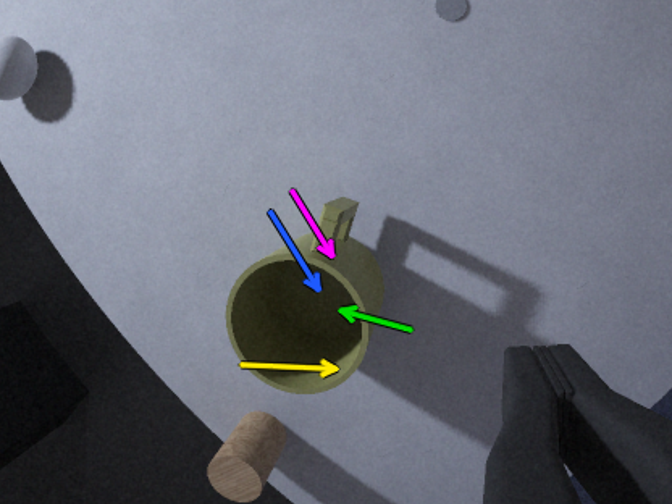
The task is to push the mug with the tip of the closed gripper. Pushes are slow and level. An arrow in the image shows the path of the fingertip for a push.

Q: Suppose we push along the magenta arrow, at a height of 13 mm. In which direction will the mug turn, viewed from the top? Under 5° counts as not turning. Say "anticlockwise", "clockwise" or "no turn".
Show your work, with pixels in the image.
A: The push goes from (292, 191) to (331, 255).
In the image, it goes mostly down.
The center of mass is at (318, 293). Projected to the push's height, it's at (326, 283).
The push's line passes right of the center of mass.
Pushing down, right of the center of mass, turns it clockwise.
Answer: clockwise
